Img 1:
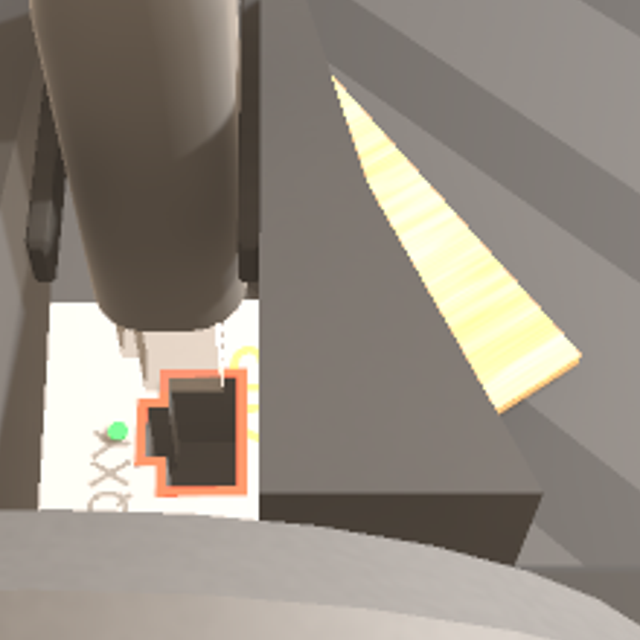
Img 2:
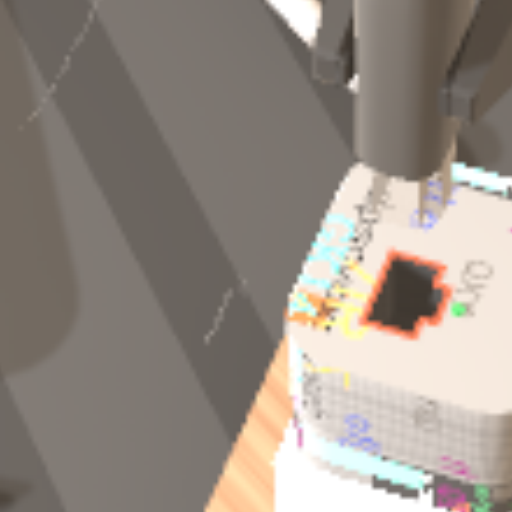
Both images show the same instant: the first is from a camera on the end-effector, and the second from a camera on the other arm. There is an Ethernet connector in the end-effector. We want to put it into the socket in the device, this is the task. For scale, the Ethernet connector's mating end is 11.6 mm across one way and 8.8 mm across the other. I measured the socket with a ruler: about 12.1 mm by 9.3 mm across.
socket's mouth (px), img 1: [202, 430]
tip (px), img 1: [186, 333]
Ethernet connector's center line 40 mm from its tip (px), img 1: [144, 31]
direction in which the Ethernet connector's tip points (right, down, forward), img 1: [0.03, 0.63, 0.78]
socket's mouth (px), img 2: [403, 294]
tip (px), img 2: [409, 193]
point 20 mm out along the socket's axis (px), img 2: [403, 216]
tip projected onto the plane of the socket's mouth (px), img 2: [408, 284]
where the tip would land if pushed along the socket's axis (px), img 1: [200, 448]

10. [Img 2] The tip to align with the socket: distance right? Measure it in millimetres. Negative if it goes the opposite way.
-0.8

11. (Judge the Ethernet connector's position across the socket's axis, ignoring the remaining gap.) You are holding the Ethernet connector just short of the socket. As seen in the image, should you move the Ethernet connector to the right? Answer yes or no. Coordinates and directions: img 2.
No

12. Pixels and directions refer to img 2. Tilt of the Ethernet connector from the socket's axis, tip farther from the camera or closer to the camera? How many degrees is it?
farther, 0.2°

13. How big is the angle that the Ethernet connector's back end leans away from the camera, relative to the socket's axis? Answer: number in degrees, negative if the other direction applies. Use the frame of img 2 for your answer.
-0.2

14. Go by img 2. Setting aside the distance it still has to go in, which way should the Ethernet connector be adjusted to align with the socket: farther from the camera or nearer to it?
Nearer

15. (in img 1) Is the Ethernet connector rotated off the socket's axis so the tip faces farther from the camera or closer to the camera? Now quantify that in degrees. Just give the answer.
closer, 0.1°
